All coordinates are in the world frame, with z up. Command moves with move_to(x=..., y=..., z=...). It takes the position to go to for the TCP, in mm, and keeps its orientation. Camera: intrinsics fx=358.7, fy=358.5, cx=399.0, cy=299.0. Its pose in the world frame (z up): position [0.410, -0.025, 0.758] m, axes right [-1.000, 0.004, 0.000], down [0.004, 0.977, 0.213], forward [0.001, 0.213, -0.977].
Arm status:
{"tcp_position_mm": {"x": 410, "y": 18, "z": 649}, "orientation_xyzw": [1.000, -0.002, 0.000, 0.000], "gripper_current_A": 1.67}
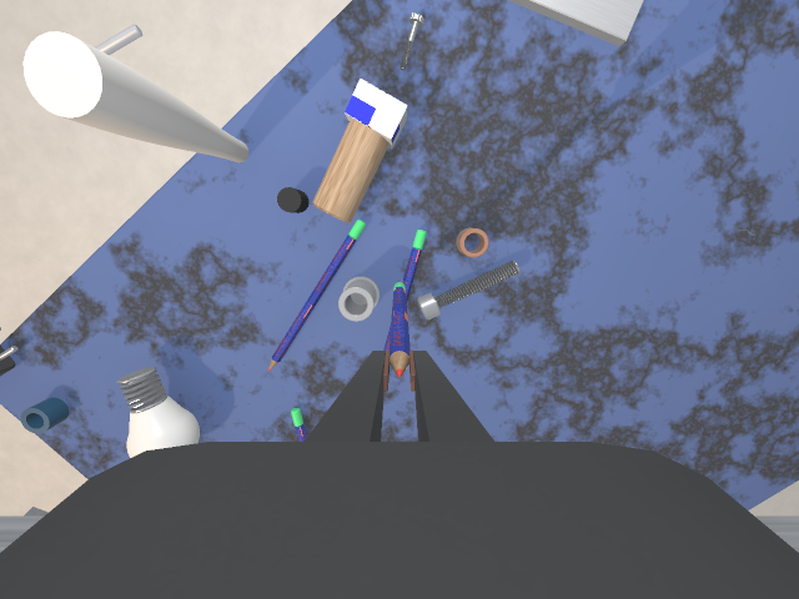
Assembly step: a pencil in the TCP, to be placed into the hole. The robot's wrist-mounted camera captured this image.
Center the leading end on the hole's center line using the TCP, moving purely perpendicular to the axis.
move_to(x=440, y=30, z=649)
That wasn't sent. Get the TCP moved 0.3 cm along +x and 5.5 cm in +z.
move_to(x=413, y=18, z=704)
